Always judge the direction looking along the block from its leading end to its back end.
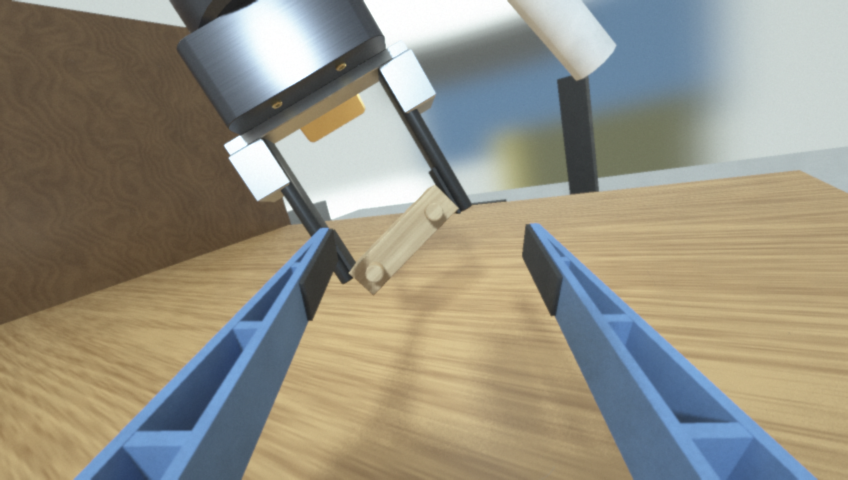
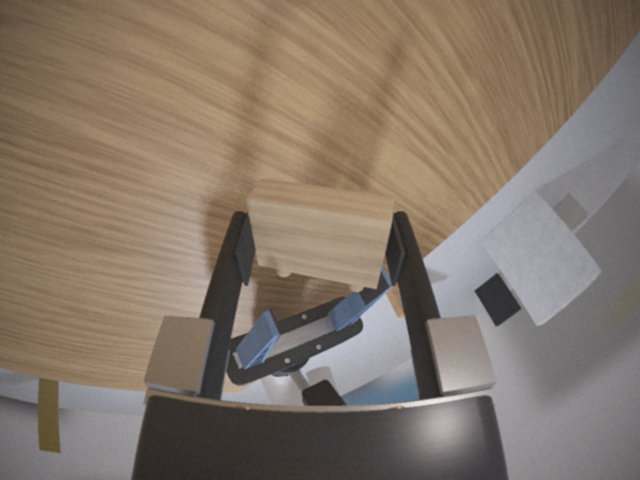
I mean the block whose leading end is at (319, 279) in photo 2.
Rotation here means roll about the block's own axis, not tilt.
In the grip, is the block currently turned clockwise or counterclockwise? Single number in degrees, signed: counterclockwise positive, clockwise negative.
14
